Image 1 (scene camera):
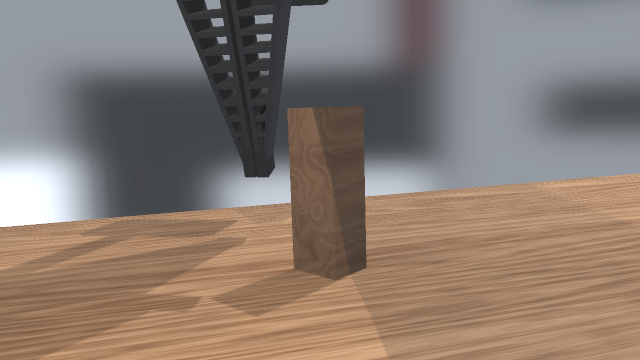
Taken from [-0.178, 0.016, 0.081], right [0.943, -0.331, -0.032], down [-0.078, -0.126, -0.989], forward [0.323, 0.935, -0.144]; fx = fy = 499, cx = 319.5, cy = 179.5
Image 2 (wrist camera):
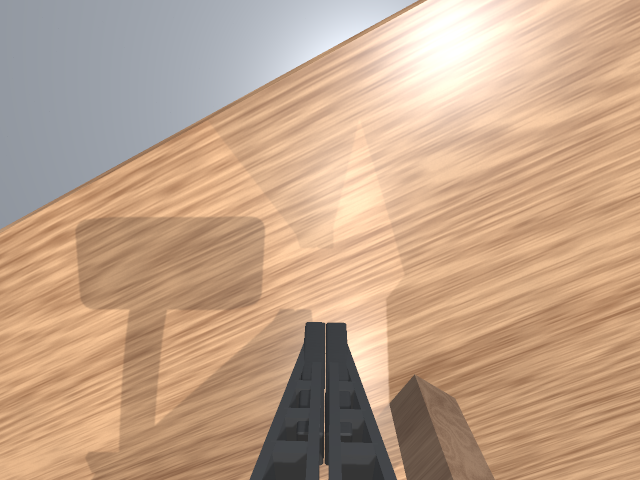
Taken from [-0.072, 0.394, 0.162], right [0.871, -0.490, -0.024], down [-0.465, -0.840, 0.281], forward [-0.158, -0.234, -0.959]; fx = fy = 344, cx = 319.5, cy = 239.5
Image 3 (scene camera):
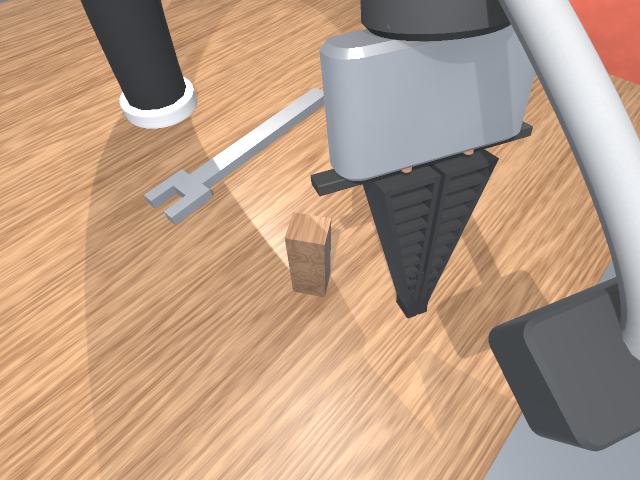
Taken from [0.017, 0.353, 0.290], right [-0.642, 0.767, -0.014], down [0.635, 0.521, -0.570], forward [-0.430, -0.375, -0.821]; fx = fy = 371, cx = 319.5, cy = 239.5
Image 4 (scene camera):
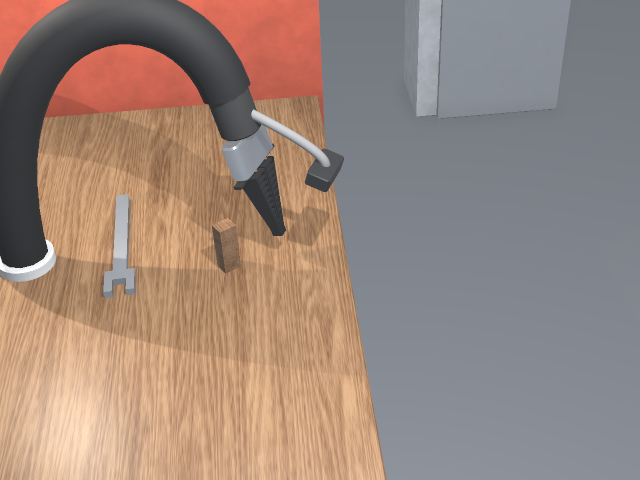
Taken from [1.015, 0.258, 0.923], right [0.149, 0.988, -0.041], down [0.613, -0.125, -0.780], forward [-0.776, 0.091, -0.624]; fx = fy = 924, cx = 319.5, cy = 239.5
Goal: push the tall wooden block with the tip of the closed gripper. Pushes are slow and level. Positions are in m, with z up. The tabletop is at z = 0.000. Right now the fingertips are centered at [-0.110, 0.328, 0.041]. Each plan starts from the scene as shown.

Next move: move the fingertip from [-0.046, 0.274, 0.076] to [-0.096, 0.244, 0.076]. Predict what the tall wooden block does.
It starts to tip over.

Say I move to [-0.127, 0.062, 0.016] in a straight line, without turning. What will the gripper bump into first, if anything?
The tall wooden block

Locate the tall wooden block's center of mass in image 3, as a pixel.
[310, 258]

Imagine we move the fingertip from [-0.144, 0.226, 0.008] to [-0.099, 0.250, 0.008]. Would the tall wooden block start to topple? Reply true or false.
false

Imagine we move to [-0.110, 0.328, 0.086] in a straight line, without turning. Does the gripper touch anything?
No.

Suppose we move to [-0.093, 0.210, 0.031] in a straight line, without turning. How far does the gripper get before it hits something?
About 0.045 m
